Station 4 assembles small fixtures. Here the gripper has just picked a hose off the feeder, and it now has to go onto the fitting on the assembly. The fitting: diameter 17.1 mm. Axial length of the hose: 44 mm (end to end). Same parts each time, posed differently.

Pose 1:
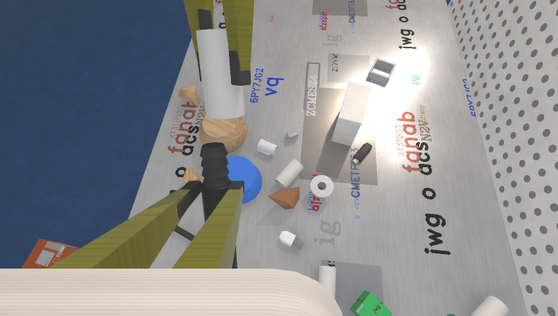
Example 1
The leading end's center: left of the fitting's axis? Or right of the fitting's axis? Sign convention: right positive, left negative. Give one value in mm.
9
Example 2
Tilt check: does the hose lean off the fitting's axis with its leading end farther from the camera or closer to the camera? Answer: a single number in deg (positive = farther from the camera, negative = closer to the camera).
3
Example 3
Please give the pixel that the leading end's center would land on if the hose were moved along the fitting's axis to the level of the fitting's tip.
(227, 145)

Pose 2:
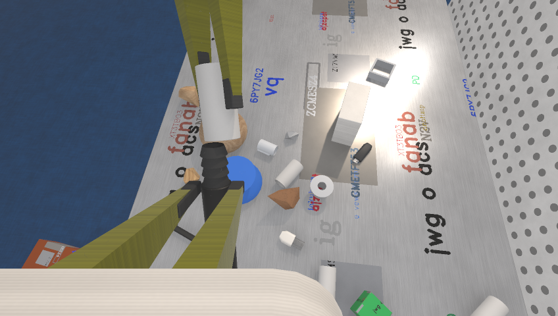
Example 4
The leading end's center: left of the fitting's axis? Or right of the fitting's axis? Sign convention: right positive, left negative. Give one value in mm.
6
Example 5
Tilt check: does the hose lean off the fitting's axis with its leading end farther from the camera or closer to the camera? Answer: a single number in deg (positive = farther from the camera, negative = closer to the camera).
-10
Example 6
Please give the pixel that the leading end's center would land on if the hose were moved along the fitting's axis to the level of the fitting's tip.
(223, 142)

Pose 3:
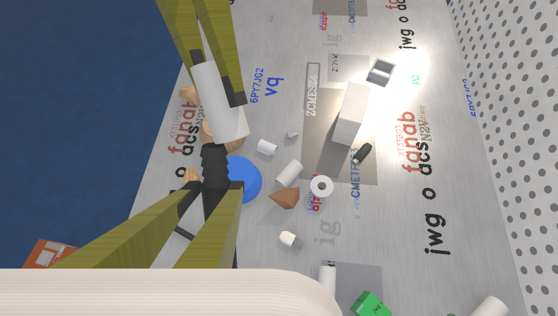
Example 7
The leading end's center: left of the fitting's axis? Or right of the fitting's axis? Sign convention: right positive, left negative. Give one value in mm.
12
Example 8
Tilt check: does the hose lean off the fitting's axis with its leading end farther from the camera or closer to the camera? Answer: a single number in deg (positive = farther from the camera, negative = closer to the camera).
-6
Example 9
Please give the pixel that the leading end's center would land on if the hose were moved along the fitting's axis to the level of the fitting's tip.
(233, 144)

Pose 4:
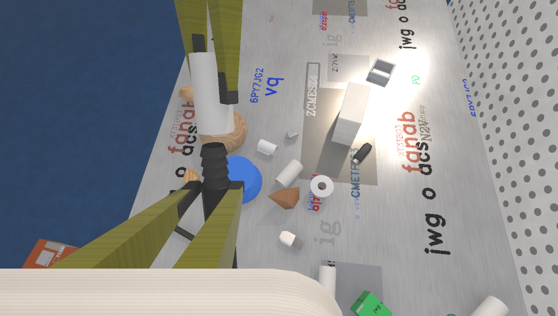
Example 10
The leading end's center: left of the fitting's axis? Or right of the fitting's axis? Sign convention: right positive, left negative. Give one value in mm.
2
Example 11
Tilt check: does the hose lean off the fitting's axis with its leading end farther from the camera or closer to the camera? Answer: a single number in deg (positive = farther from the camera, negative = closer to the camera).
-1
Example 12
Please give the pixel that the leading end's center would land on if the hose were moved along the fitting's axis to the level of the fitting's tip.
(217, 143)
